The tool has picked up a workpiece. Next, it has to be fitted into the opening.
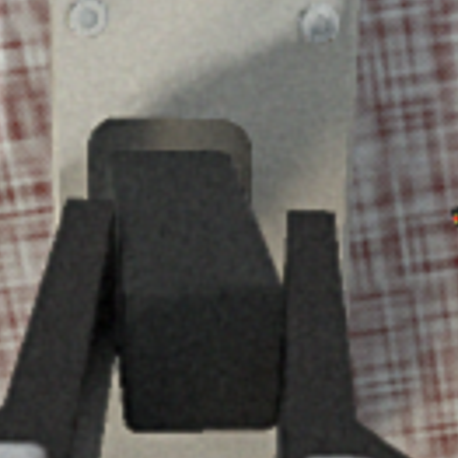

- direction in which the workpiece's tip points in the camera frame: [-0.17, -0.33, 0.93]
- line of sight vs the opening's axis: 16°
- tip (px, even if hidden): (168, 208)
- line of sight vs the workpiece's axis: 19°
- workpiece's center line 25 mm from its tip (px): (184, 271)
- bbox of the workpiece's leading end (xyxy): [110, 153, 227, 261]
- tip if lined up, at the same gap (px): (168, 200)
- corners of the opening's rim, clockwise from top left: (86, 115), (253, 119), (249, 277), (88, 273)
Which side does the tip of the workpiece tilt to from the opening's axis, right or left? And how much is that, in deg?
9° left
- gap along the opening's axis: 1.7 mm
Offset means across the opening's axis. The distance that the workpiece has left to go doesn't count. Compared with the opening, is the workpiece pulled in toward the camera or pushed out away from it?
Pushed out
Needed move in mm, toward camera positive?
1.1 mm
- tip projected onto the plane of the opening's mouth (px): (169, 205)
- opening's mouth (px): (169, 197)
